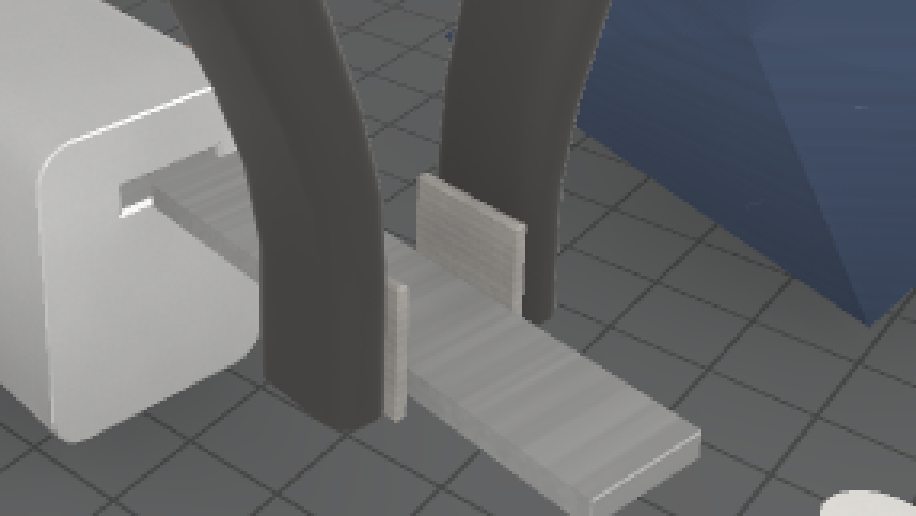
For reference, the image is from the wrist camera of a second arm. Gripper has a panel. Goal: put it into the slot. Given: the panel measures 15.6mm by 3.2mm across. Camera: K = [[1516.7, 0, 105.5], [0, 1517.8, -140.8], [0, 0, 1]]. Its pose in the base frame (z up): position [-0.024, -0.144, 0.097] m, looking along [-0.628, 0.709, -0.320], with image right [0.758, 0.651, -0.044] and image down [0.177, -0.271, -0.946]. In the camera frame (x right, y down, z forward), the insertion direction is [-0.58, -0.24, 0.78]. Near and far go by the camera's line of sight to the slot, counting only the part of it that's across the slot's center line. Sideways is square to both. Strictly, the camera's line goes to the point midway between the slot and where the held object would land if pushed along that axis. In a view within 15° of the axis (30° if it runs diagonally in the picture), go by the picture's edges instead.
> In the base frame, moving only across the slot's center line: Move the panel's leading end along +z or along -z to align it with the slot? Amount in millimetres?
2 mm -z
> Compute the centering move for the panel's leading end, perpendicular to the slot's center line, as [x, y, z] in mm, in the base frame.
[-0.4, -1.5, -2.0]
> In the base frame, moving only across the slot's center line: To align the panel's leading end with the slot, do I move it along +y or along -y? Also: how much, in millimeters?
1 mm -y
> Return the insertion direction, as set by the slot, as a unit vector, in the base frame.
[-0.97, 0.24, 0.00]
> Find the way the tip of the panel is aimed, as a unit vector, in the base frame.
[-0.96, 0.28, 0.00]
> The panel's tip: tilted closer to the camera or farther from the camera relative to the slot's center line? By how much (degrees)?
2° farther
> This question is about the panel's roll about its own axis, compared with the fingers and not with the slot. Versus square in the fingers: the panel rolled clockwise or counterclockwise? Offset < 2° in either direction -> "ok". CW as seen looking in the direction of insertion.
ok
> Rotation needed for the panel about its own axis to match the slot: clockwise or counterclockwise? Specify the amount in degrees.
0°
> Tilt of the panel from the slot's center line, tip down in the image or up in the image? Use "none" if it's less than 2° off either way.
none
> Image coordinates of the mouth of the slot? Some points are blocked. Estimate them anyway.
(172, 179)
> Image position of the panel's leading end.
(200, 174)
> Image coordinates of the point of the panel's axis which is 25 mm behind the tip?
(330, 262)
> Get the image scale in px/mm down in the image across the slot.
7.7
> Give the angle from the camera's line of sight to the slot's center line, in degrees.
46
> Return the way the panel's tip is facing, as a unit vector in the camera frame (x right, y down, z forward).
[-0.55, -0.24, 0.80]
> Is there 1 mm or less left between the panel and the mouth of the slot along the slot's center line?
no
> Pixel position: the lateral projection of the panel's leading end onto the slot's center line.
(192, 191)
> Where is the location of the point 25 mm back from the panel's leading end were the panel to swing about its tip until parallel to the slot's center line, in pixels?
(336, 260)
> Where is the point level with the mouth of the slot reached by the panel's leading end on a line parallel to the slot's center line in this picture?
(181, 162)
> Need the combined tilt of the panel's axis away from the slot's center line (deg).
2
